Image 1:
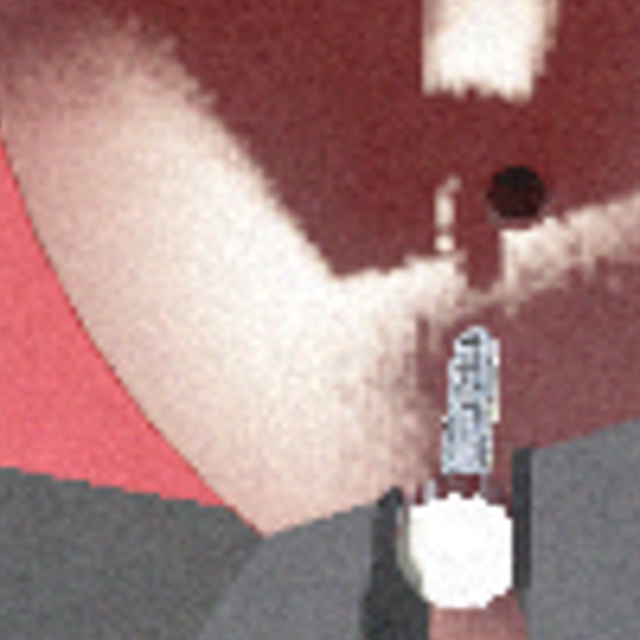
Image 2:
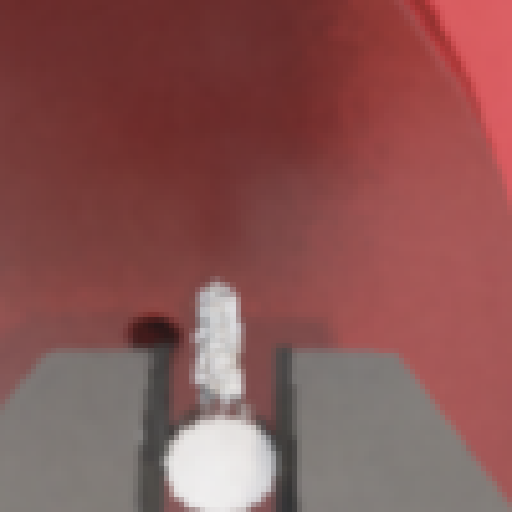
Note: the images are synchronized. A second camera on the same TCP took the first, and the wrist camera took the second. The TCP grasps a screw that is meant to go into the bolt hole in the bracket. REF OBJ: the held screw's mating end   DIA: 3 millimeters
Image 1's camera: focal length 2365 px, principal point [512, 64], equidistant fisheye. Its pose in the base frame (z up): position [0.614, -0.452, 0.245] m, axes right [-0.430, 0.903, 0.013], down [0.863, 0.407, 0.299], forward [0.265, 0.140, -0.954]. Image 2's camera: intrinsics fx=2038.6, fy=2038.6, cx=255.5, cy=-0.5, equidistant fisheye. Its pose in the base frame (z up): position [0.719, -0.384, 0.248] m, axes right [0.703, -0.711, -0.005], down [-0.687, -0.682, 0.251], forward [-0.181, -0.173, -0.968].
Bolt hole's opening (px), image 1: [517, 197]
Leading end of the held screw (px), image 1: [476, 348]
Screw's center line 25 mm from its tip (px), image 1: [460, 532]
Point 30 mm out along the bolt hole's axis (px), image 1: [525, 387]
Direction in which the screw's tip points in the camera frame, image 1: [0.02, -0.30, 0.95]
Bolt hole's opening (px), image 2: [154, 342]
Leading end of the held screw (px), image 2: [216, 300]
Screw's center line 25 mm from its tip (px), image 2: [221, 451]
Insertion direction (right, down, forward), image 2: [0.00, -0.25, 0.97]
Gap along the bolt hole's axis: 6.9 mm
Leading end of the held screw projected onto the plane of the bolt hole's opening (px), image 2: [218, 267]
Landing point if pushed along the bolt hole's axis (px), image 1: [476, 306]
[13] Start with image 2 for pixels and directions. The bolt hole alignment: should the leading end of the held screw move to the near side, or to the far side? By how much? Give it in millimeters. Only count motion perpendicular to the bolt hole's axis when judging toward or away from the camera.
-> Far side, 7.1 mm
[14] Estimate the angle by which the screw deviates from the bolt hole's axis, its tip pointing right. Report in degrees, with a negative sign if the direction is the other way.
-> -2
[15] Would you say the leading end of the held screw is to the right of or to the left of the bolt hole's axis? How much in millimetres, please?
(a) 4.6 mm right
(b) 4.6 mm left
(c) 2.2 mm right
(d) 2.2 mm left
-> a
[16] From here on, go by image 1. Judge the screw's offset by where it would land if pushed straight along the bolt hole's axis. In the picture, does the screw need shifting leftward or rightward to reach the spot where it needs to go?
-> It needs shifting rightward.
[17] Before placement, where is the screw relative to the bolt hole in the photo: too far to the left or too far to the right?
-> It's too far to the left.
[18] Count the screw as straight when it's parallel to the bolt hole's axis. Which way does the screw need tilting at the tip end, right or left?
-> Left
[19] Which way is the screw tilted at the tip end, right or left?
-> Right
